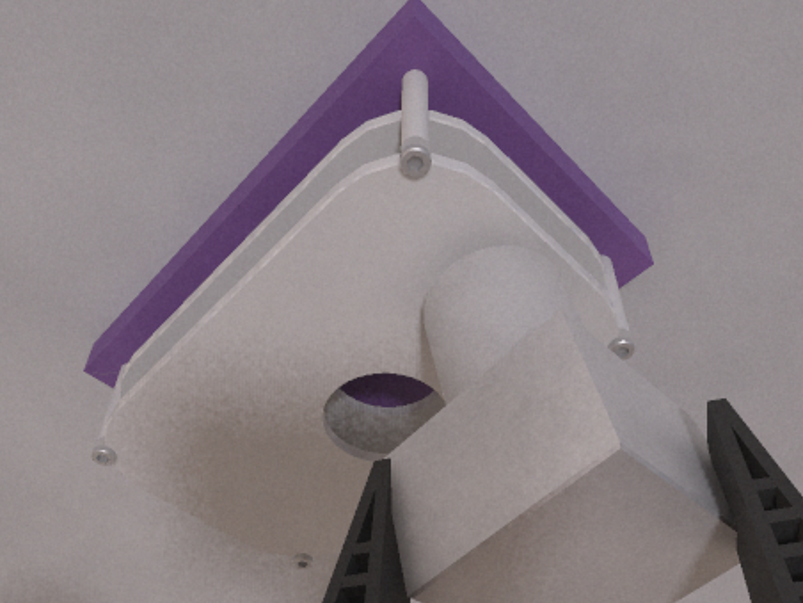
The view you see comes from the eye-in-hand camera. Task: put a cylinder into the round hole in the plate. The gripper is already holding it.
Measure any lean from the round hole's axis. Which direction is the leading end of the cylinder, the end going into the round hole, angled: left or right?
left

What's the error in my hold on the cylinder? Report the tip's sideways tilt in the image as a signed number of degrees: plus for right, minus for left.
-9°

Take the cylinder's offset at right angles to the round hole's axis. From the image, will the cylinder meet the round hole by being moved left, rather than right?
Yes

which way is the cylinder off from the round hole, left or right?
right

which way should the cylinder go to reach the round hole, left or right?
left

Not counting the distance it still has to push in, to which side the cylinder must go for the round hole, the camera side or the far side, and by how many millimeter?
To the far side, 33 mm.

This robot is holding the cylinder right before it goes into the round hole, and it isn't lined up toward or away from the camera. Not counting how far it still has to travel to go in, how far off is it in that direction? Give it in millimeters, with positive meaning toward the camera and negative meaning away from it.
+33 mm
